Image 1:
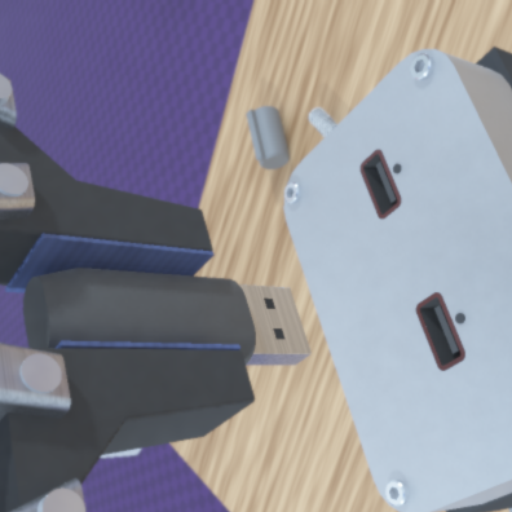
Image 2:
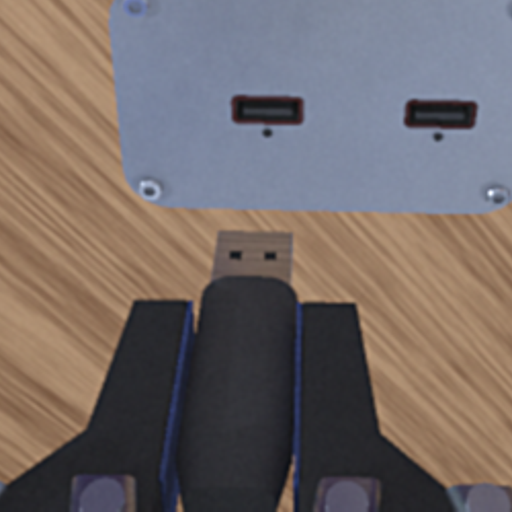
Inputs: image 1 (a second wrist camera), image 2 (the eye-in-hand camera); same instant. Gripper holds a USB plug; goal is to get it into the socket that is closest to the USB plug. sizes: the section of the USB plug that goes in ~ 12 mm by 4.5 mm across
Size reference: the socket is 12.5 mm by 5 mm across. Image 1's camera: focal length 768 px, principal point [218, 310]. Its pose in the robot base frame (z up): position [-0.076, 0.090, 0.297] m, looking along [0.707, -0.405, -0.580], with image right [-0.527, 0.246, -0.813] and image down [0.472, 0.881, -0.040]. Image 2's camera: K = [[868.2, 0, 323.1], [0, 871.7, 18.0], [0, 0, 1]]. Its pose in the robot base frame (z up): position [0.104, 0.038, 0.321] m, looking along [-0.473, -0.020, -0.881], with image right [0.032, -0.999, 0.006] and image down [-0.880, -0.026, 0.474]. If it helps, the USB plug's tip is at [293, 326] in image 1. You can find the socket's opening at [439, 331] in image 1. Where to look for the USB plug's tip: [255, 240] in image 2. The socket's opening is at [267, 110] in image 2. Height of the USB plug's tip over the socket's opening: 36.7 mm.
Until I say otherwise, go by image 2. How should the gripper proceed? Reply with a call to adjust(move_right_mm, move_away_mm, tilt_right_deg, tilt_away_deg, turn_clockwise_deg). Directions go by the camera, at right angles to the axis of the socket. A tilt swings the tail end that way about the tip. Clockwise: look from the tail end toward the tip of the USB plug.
adjust(0.0, 0.0, 0, 0, 0)
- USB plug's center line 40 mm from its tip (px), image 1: [63, 319]
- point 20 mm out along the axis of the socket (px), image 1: [365, 328]
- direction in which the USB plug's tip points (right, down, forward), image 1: [0.81, 0.03, 0.58]
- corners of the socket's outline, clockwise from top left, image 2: [235, 99], [299, 100], [299, 121], [236, 120]
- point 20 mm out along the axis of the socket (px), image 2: [261, 174]
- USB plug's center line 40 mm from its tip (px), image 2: [232, 475]
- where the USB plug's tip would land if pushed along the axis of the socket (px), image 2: [267, 110]
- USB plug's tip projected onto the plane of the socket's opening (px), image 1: [440, 331]

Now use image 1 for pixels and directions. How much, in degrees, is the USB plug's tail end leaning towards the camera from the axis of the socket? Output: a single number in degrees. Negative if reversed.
0
